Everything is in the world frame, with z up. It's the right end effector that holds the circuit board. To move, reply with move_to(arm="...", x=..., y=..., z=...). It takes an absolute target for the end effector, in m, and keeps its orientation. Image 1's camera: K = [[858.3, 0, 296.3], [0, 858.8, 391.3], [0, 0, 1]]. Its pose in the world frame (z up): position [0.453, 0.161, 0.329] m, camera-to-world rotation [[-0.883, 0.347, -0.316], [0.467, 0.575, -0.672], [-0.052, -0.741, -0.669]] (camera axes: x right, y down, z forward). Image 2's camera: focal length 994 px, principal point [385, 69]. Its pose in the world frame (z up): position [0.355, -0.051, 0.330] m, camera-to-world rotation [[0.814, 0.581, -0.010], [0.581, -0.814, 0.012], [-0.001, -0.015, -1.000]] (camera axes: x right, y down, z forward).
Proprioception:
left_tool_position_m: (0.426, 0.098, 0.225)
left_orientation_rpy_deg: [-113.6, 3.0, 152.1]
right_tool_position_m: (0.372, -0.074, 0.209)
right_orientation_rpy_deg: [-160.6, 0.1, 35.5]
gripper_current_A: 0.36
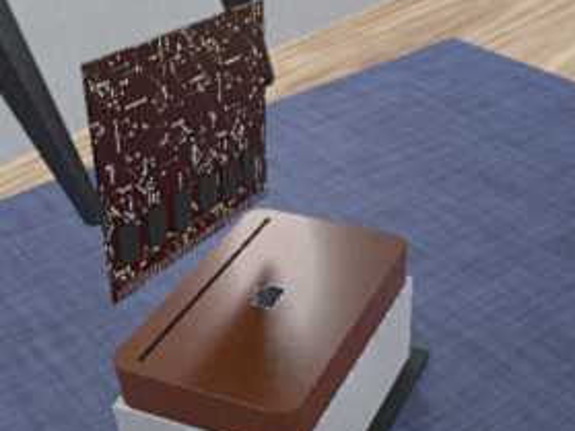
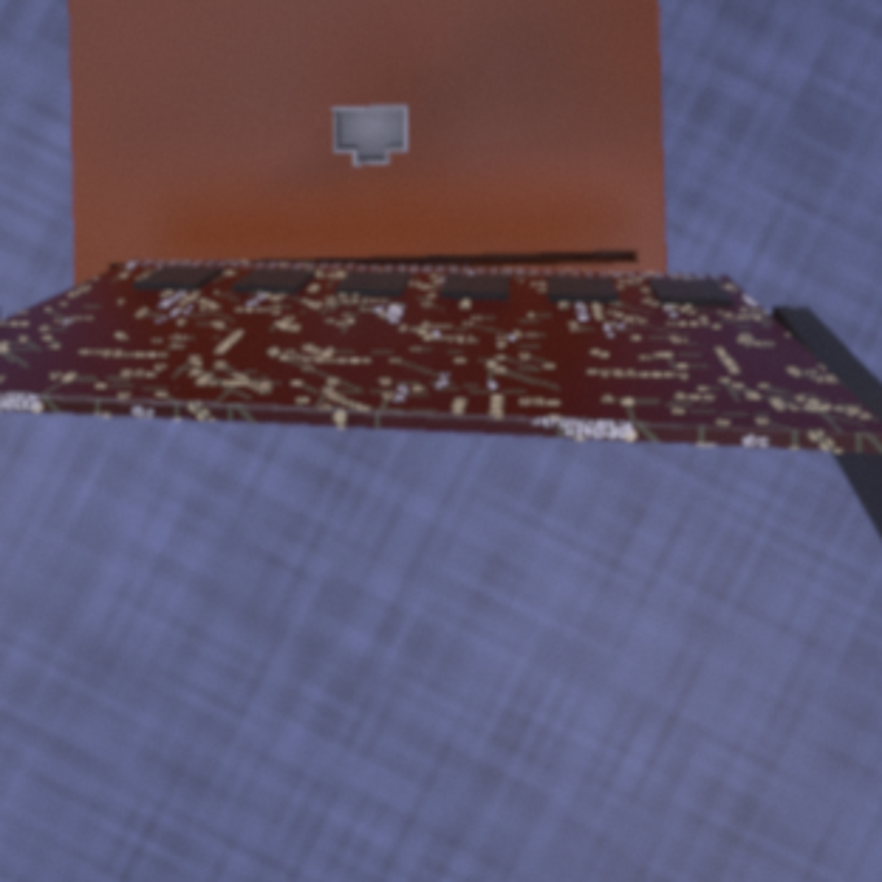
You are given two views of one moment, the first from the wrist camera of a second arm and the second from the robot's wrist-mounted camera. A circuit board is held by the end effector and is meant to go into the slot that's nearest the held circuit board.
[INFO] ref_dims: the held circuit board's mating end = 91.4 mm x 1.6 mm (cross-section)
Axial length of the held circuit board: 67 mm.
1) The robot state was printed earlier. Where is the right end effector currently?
(0.372, -0.074, 0.209)
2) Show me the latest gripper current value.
0.36 A
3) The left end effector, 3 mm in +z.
move_to(arm="left", x=0.426, y=0.098, z=0.228)
